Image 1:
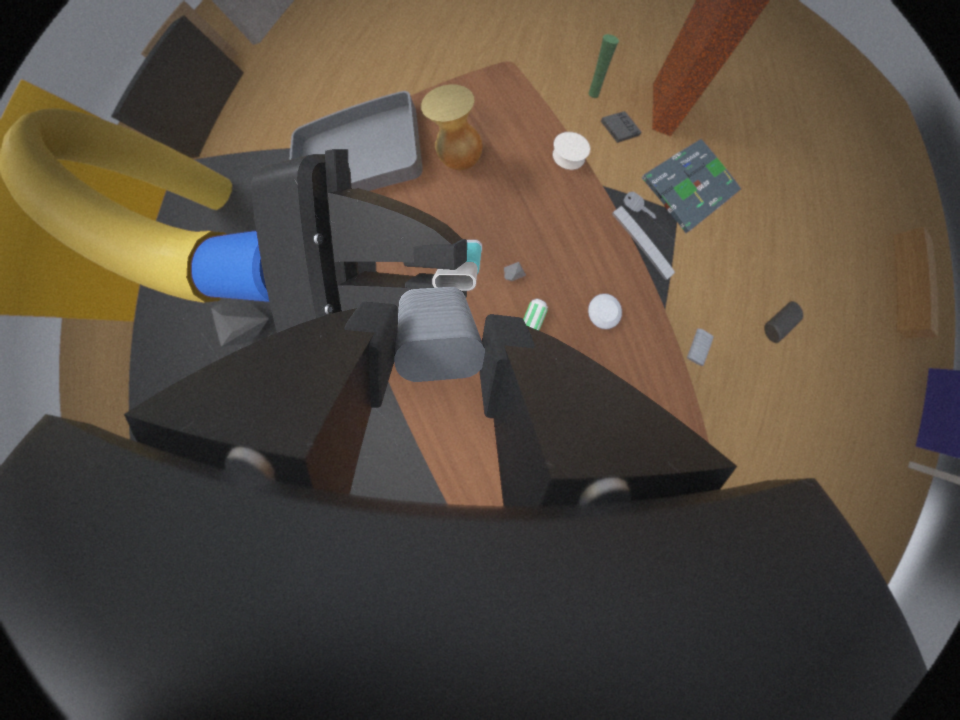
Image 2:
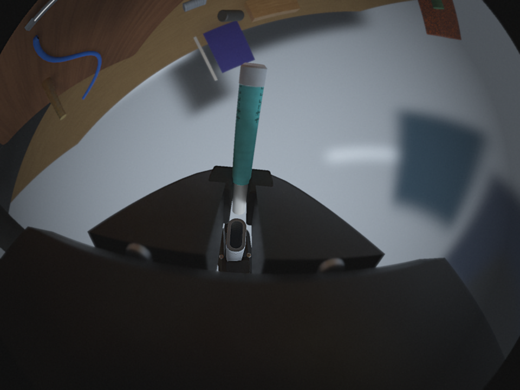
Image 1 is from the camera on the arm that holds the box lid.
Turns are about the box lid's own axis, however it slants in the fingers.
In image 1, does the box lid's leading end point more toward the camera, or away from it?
Away
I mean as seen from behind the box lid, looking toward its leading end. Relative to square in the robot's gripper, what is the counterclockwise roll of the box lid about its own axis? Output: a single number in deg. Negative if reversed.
8
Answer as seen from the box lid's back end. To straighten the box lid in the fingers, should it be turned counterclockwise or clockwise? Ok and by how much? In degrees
8 deg clockwise
